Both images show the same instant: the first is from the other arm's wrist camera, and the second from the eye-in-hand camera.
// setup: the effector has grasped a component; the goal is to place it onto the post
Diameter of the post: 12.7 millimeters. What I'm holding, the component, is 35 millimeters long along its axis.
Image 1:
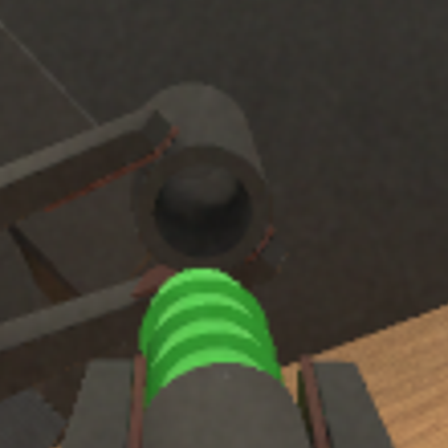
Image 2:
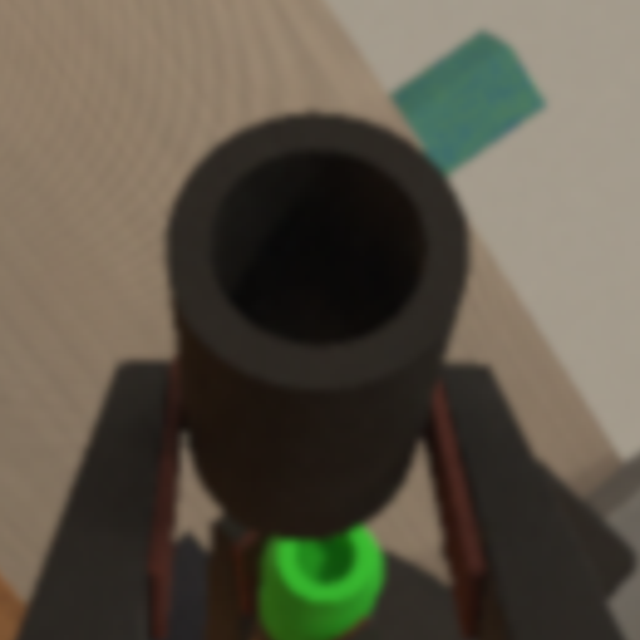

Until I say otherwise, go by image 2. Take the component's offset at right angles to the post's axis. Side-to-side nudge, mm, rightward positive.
3.9 mm
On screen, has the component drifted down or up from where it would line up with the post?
Up
